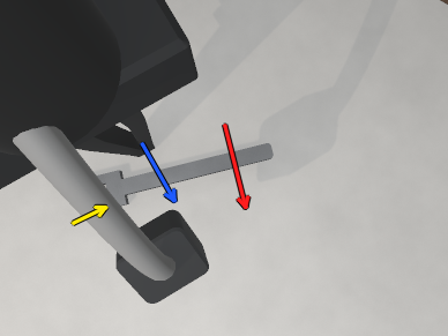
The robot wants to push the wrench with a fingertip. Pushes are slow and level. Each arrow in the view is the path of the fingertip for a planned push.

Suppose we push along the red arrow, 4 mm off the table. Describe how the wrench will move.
It slides, and turns clockwise by about 35° (seen from above).
